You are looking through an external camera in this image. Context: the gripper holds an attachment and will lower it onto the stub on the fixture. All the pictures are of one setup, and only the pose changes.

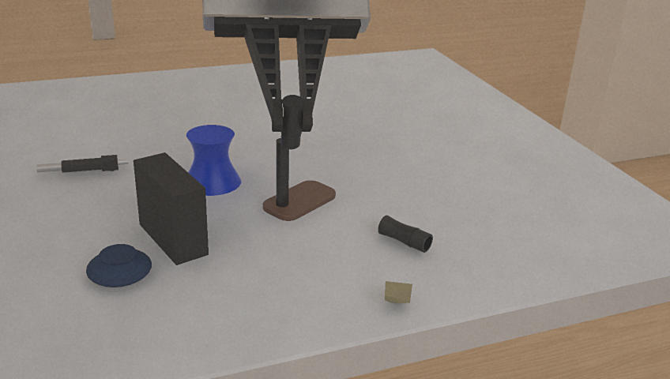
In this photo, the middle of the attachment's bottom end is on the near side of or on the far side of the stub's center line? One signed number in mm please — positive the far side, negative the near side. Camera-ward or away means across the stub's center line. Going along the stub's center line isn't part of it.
-9

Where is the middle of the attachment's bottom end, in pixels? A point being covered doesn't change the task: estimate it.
(290, 143)

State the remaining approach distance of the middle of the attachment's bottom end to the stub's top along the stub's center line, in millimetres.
2 mm

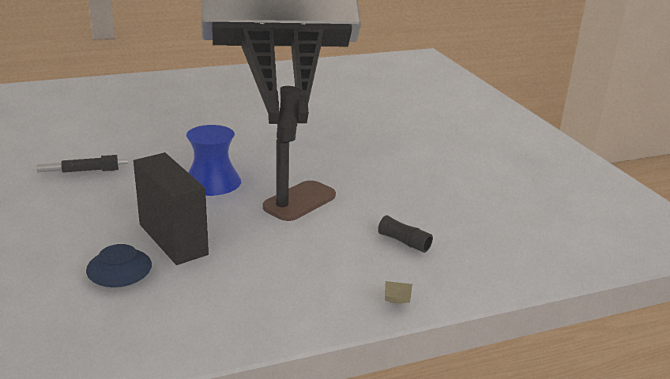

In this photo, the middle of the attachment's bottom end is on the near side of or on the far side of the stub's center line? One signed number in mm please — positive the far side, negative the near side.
-1

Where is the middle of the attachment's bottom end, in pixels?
(285, 138)

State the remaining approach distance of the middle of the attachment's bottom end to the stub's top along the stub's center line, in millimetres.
2 mm

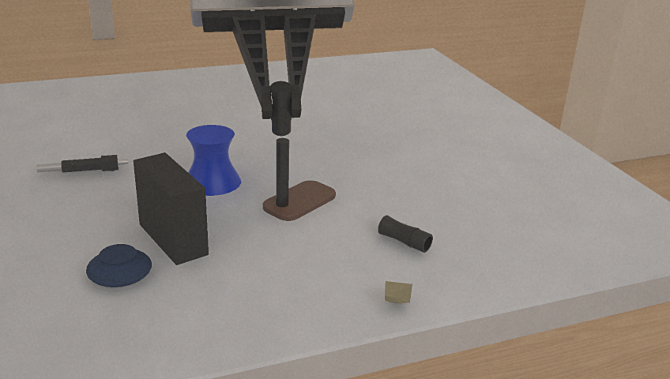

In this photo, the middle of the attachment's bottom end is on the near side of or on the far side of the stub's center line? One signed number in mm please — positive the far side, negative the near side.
5

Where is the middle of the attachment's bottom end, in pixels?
(281, 130)

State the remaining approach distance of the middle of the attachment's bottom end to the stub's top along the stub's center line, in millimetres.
6 mm

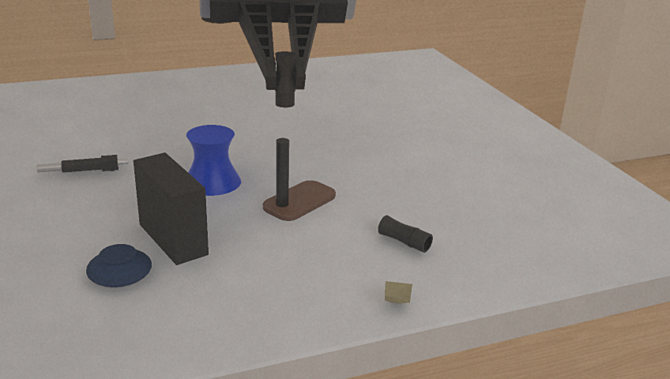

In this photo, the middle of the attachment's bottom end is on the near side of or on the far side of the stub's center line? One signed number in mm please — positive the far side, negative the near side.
11

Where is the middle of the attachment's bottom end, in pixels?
(284, 104)

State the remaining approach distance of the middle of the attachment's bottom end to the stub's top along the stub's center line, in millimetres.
26 mm

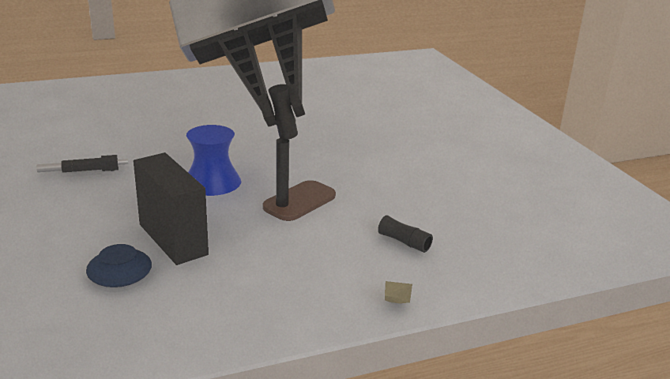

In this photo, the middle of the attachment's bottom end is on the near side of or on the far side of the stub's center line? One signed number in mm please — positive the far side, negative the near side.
5

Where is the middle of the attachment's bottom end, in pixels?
(288, 135)

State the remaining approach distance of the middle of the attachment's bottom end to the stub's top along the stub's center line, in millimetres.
2 mm

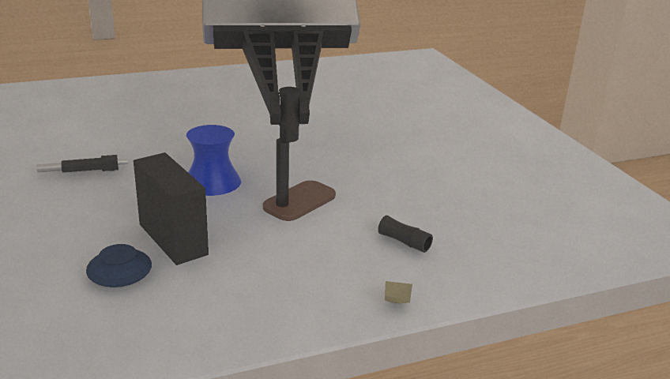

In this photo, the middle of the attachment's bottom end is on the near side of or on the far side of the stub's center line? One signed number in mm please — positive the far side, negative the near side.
4

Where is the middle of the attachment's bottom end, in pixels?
(289, 138)

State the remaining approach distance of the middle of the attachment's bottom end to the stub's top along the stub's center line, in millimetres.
0 mm

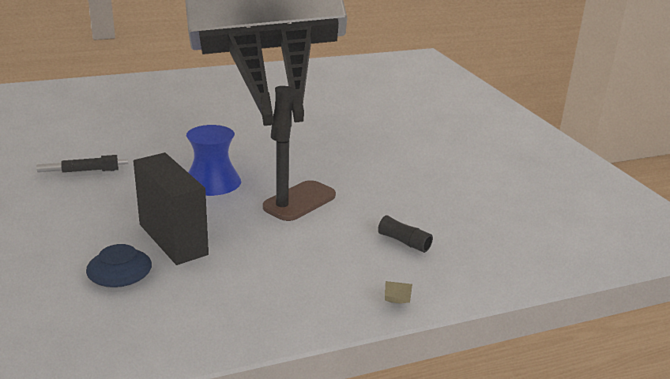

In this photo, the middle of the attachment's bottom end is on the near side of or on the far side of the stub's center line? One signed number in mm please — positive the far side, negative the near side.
0

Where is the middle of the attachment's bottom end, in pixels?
(280, 137)

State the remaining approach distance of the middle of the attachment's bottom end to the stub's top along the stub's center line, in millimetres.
2 mm

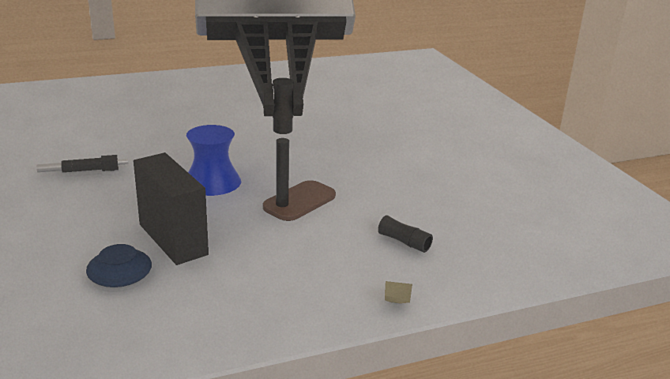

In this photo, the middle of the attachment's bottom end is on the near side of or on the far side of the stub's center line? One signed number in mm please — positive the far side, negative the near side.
0

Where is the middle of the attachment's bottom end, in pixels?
(282, 130)

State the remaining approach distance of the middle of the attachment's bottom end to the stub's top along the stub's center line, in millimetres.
9 mm
